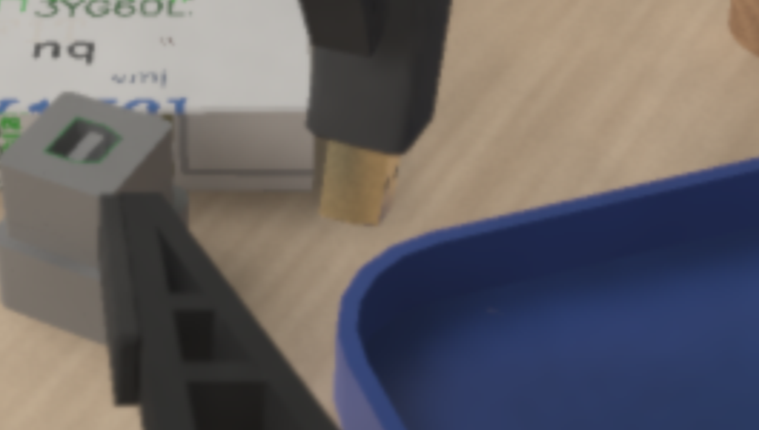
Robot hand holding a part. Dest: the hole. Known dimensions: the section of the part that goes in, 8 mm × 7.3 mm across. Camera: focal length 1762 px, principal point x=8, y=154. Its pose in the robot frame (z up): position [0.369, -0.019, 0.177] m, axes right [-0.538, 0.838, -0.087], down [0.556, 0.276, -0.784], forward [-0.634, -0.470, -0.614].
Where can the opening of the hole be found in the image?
x=85, y=142
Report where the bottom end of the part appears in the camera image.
x=357, y=210
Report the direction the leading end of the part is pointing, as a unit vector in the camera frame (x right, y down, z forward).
[-0.03, 0.88, 0.48]
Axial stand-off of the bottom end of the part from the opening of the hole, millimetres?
0.9 mm
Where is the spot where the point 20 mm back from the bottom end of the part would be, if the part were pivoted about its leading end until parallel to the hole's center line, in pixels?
x=363, y=81
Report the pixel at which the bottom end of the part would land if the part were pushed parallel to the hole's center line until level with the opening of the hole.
x=357, y=215
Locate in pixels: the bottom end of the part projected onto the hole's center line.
x=84, y=136
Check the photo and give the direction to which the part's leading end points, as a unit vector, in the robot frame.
[0.20, -0.01, -0.98]
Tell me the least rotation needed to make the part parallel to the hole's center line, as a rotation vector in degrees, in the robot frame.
[0, 12, 0]
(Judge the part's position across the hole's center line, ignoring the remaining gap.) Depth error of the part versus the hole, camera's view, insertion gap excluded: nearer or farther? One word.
nearer
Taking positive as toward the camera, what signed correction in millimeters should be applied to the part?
-16.2 mm
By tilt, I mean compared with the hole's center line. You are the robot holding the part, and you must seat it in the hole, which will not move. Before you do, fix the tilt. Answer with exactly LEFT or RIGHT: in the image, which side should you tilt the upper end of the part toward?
LEFT
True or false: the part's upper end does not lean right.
false
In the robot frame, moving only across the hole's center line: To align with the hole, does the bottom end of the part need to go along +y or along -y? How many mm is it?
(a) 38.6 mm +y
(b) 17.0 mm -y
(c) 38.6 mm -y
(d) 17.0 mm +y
c
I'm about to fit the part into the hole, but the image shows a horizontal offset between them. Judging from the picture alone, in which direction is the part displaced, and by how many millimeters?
Right, 35.1 mm.
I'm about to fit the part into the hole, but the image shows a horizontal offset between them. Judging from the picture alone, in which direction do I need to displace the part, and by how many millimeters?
Left, 35.1 mm.
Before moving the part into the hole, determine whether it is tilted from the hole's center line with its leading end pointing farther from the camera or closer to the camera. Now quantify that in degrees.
closer, 10 degrees
